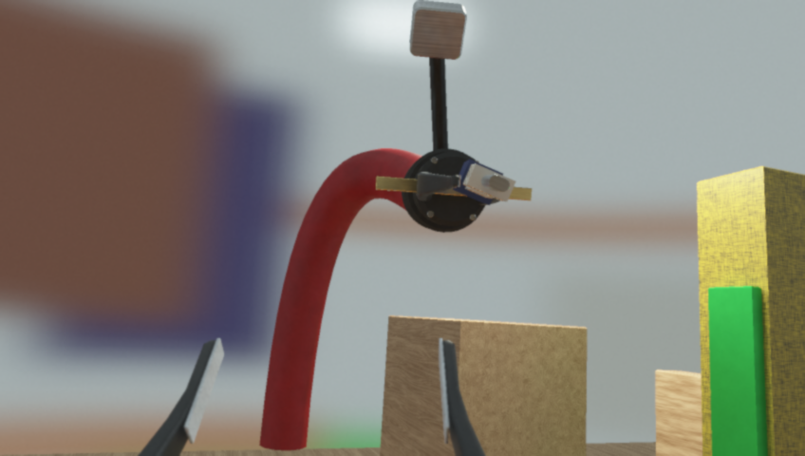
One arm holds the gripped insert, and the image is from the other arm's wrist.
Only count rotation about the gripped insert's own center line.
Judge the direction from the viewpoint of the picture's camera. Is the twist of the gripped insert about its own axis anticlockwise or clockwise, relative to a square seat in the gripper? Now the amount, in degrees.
clockwise, 19°
